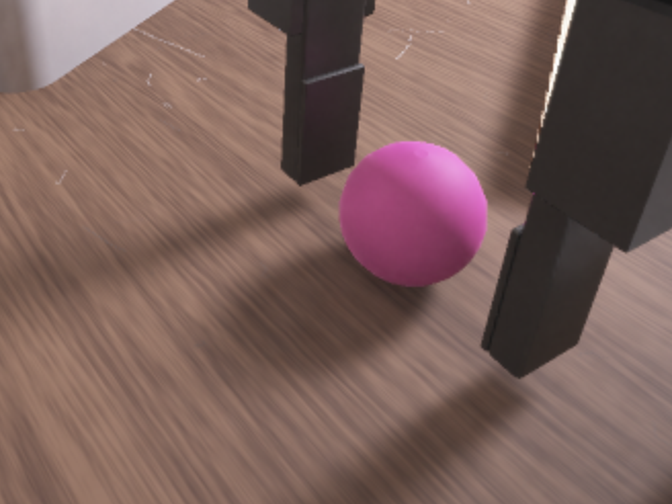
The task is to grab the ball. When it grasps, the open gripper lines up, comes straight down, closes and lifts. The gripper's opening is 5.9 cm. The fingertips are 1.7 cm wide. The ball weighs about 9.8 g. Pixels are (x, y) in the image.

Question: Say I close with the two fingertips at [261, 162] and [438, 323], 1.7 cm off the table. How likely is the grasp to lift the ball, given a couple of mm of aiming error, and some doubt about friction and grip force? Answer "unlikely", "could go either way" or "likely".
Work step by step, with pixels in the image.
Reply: Way in: clear.
The fingers overlap it by 1.0 cm from their tips.
They meet a corner or a slope.
That's too steep for friction to hold.
Answer: unlikely
